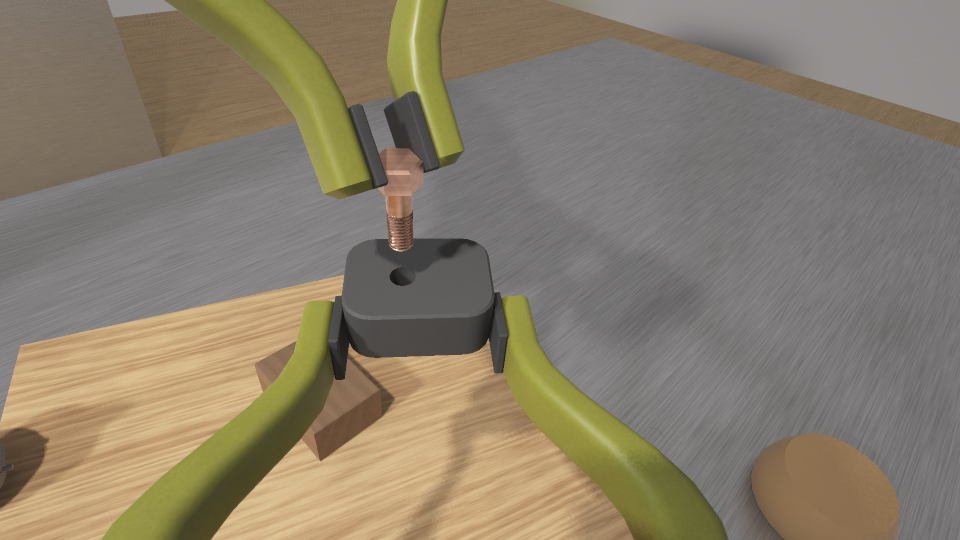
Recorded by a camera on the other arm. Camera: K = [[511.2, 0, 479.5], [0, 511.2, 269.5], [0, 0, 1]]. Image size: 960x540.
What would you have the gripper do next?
It's lined up and straight, so slide it straight in.
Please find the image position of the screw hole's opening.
(402, 276)
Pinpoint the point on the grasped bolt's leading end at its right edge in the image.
(413, 243)
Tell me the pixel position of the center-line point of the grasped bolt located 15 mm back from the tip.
(398, 192)
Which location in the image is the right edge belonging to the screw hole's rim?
(415, 275)
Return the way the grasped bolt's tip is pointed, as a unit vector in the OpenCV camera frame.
[-0.07, 0.70, 0.71]
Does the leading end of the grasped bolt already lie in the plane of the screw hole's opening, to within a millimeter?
No
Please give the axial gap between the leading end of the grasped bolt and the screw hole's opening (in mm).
11.3
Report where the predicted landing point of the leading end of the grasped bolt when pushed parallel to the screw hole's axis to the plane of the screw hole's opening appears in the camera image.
(402, 276)
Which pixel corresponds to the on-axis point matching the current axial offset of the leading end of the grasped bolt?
(401, 243)
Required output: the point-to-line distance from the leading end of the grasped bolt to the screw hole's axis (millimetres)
0.0
